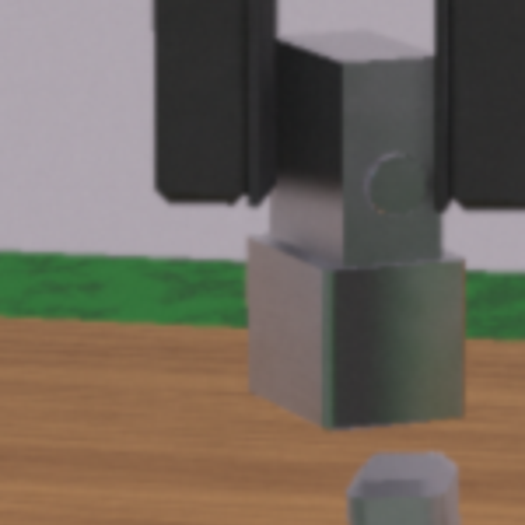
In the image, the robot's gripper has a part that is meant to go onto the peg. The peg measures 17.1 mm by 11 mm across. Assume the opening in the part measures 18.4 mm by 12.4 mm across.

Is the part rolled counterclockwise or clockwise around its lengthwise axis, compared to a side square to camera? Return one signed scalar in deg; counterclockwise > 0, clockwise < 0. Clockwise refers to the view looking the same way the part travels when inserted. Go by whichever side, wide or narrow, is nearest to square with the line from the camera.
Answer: +23

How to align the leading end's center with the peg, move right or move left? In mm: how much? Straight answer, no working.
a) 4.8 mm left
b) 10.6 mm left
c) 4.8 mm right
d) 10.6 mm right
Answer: c

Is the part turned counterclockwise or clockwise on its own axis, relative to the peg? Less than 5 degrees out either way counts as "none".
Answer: counterclockwise

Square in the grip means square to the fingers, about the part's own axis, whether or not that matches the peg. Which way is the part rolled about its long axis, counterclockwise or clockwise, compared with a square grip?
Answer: counterclockwise

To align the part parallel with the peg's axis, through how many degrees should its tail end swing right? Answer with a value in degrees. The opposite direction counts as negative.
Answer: -2

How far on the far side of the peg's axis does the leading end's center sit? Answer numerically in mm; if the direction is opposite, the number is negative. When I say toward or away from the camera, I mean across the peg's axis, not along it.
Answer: +0.8

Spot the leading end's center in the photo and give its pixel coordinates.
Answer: x=355, y=405

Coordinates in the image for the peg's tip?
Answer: x=401, y=466

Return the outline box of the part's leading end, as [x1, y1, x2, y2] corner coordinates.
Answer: [244, 379, 468, 432]

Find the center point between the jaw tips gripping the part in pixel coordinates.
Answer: x=355, y=199

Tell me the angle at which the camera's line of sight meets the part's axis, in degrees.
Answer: 78 degrees

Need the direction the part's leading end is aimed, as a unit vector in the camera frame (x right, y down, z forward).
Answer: [0.00, 0.98, 0.20]

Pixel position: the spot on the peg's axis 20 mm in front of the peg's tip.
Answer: x=394, y=287

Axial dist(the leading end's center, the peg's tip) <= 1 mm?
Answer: no

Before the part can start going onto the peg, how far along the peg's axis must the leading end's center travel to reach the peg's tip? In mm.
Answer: 6.9 mm

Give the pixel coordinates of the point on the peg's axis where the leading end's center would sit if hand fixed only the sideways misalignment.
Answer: x=399, y=405

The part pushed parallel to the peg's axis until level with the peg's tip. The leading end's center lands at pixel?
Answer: x=358, y=466
